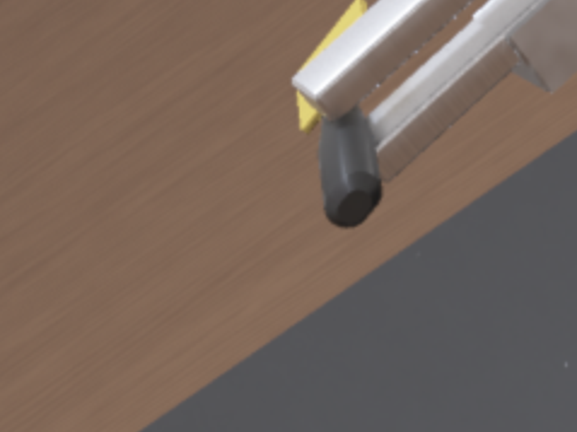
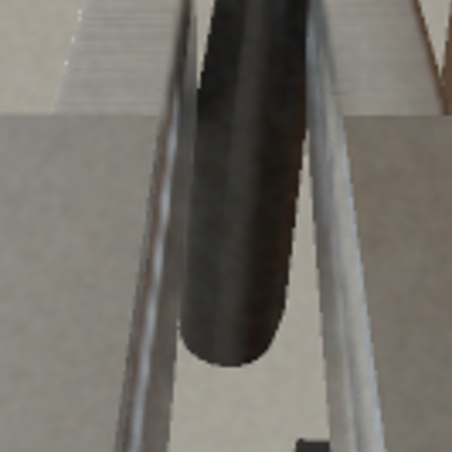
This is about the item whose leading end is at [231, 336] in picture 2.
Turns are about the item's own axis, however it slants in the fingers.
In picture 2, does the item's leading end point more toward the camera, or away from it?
away
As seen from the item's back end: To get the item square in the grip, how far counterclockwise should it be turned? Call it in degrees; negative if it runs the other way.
17
